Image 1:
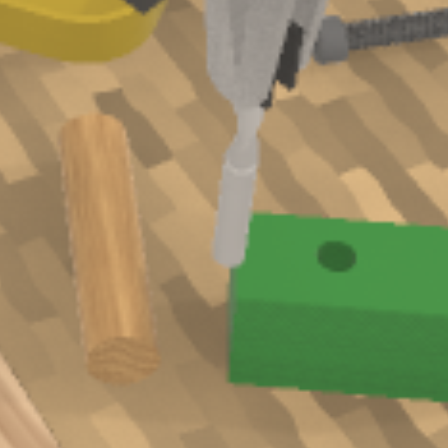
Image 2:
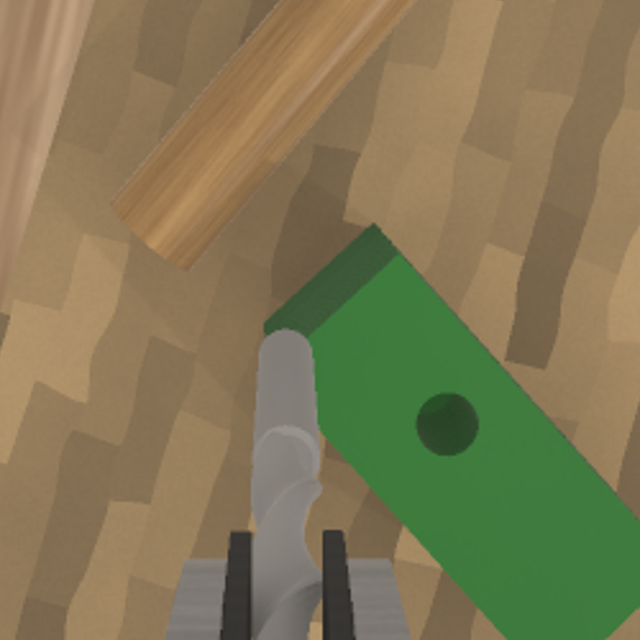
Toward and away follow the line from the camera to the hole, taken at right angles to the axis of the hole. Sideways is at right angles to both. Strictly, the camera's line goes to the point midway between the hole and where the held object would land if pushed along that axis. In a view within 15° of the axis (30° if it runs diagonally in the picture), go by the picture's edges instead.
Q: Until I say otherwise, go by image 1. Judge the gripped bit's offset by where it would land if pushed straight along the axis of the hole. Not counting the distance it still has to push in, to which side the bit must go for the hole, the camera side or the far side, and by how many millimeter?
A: To the far side, 12.1 mm.
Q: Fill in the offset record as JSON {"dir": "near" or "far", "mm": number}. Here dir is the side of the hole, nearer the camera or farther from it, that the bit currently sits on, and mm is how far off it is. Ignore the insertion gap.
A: {"dir": "near", "mm": 12.1}
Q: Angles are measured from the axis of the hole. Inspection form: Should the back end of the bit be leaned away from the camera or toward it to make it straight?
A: The back end should be leaned 4.1° away from the camera.
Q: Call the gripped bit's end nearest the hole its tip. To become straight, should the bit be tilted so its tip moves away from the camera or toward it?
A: It should be tilted so its tip moves toward the camera.
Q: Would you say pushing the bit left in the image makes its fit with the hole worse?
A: Yes
